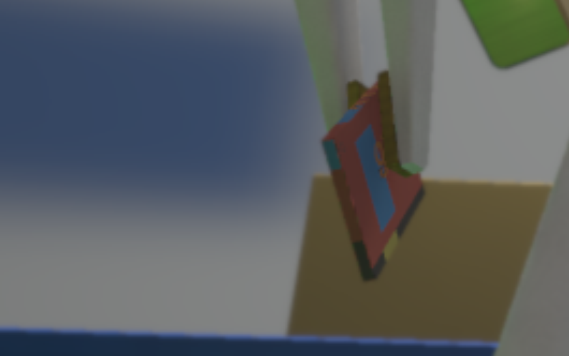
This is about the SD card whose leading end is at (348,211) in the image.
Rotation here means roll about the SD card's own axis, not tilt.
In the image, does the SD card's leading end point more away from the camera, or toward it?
toward

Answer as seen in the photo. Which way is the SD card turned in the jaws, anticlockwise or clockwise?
clockwise

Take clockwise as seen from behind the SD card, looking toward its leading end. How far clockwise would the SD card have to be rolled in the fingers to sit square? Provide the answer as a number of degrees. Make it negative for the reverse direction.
+8
